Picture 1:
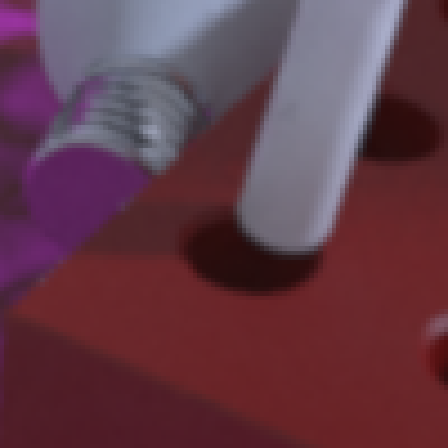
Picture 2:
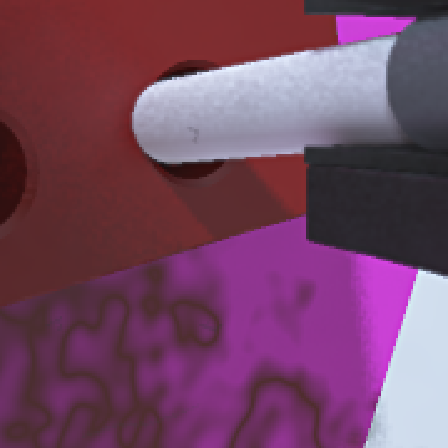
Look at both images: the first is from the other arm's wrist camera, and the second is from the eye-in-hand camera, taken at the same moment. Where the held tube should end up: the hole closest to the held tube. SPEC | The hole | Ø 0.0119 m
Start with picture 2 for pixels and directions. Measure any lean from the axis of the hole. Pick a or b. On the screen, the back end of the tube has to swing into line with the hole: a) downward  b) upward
a

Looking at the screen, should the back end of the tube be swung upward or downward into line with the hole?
downward

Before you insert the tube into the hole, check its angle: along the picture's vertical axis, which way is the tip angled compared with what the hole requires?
Down

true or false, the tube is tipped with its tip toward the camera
false

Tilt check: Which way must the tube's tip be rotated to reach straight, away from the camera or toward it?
The tip must be rotated 8° toward the camera.

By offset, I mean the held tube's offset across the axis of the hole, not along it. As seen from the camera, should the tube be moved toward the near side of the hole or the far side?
far
